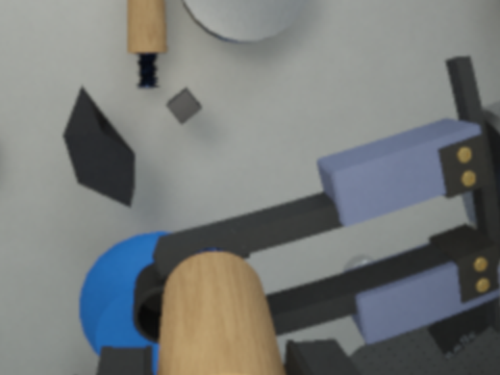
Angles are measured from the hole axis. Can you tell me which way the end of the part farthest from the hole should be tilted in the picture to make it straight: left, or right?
Right

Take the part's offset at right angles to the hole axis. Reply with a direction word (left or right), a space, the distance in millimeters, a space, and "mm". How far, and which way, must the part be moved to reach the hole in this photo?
left 16.9 mm

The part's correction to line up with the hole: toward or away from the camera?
Away

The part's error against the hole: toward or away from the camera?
Toward
